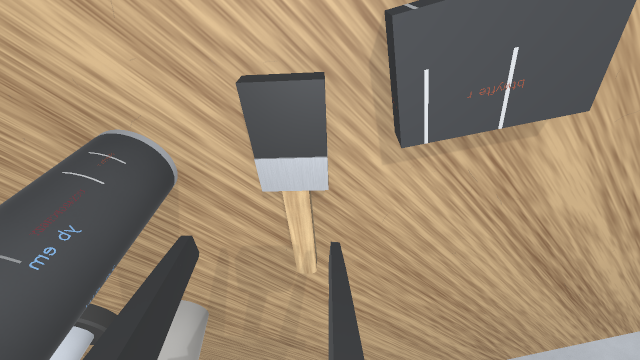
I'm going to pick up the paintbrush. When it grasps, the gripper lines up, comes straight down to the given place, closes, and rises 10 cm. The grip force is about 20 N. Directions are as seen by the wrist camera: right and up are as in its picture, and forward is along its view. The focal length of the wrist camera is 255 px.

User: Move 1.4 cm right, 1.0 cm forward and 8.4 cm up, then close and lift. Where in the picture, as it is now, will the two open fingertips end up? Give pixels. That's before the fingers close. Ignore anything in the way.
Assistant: (232, 74) and (355, 80)

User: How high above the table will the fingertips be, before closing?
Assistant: 0.5 cm

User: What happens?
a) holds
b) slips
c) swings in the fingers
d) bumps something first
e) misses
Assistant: a

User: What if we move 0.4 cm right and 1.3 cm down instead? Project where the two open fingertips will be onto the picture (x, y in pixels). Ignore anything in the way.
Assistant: (204, 272) and (338, 277)

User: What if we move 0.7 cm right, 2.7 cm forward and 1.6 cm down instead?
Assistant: (230, 260) and (339, 265)
